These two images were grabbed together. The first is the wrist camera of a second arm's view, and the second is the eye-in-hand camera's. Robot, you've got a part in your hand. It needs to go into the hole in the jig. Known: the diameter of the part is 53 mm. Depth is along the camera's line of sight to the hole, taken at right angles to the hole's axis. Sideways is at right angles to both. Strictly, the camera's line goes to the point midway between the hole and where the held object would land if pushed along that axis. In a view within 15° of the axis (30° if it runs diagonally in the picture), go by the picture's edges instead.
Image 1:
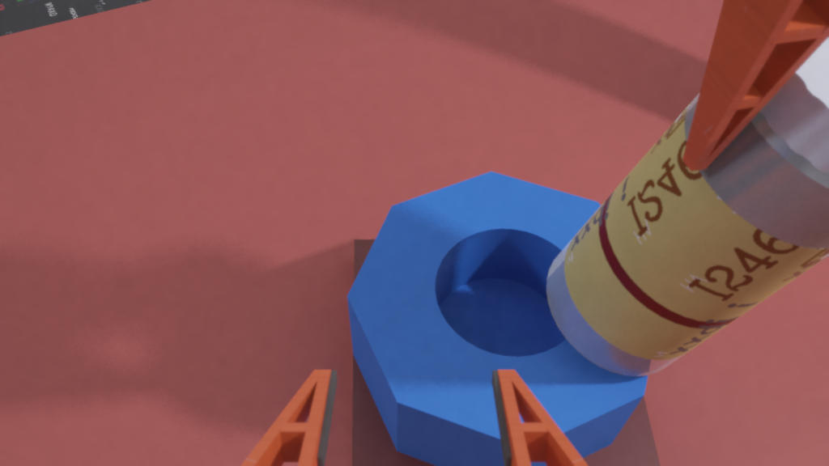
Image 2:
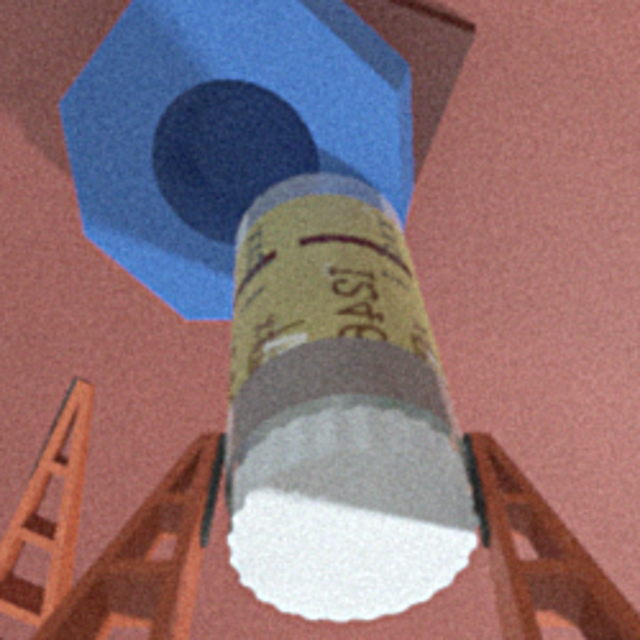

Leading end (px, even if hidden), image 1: (612, 307)
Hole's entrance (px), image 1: (509, 288)
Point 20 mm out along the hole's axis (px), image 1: (517, 258)
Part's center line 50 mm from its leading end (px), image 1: (696, 232)
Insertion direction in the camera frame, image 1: [-0.02, 0.59, 0.81]
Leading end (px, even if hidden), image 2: (319, 246)
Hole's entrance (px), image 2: (234, 166)
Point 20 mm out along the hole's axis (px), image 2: (217, 185)
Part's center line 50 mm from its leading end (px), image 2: (330, 339)
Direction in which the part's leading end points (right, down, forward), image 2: [-0.08, -0.53, 0.84]
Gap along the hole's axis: 6.6 mm
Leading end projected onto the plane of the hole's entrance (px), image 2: (323, 238)
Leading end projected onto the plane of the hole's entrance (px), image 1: (608, 316)
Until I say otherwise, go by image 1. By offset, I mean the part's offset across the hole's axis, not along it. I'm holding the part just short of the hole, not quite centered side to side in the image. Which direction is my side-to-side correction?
Leftward.
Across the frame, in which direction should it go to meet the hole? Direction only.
left
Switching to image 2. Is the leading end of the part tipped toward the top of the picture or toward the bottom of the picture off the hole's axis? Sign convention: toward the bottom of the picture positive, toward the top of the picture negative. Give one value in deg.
-7.8
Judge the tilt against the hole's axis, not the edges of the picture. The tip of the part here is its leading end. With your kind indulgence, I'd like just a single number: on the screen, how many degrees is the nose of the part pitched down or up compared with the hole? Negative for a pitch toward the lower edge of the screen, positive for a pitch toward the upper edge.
+7.8°
